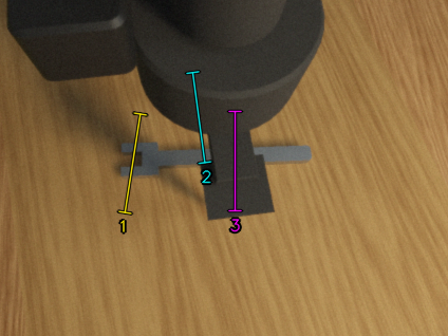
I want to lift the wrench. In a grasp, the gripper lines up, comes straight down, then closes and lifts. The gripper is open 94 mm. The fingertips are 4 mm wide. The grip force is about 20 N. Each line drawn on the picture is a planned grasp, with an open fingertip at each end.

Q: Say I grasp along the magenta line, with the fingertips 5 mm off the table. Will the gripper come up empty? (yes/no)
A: no
